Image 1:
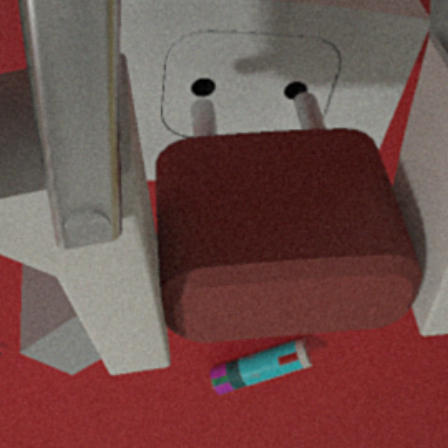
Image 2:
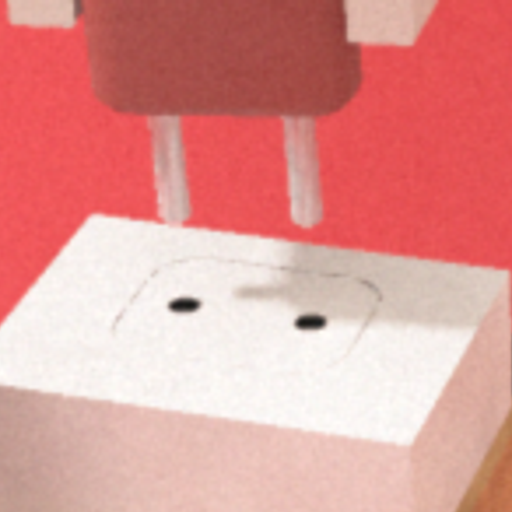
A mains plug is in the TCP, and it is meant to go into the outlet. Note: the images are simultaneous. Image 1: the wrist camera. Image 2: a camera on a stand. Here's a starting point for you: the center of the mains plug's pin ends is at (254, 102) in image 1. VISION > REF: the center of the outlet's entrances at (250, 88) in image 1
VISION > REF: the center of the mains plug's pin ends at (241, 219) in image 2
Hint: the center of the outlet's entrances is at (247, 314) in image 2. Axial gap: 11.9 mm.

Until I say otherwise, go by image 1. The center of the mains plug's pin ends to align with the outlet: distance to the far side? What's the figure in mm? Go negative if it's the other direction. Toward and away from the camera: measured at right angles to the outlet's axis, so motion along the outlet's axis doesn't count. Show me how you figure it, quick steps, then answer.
Image 1: tip at (254, 102), outlet at (250, 88)
Image 2: tip at (241, 219), outlet at (247, 314)
Let g be the gap along the axis, d the offset away from image 1's camera, and s the offset to the right in image 1
s ≈ 0.0 mm
In image 1 it looks 2.8 mm out along the axis: 0.62 g + 0.79 d = 2.8
In image 2 it looks 13.2 mm out along the axis: 0.87 g - 0.5 d - 0.02 s = 13.2
Solving: g = 11.9 mm, d = -5.8 mm
=> 5.8
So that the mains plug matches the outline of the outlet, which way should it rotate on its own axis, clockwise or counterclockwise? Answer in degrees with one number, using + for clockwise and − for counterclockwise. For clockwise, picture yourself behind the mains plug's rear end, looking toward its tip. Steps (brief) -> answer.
Across its tip, its midline runs from (191, 107) to (316, 99)
Matched to the outlet, that would run from (191, 99) to (314, 106)
So it's rolled about 9° counterclockwise
=> 9
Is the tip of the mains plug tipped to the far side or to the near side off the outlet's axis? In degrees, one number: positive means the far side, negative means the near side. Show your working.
If it were straight, the mains plug would be seen about 39° from end-on
It's seen about 36° from end-on
Its rear end leans 39 - 36 = 3° to the near side, so its tip points to the far side
=> 3
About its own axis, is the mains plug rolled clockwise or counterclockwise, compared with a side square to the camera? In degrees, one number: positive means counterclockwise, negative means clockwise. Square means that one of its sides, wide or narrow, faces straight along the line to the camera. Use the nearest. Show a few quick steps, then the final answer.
Across its tip, its midline runs from (191, 107) to (316, 99)
Square to the camera, that would run from (192, 115) to (315, 91)
So it's rolled about 9° clockwise
=> -9
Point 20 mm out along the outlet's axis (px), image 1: (266, 151)
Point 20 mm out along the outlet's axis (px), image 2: (237, 186)
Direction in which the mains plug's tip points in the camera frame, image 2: [0.03, 0.81, 0.59]
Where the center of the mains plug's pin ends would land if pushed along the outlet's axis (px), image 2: (247, 293)
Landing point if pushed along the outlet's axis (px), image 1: (244, 67)
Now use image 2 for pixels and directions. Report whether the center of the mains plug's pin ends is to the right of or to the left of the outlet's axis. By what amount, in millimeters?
0.3 mm right
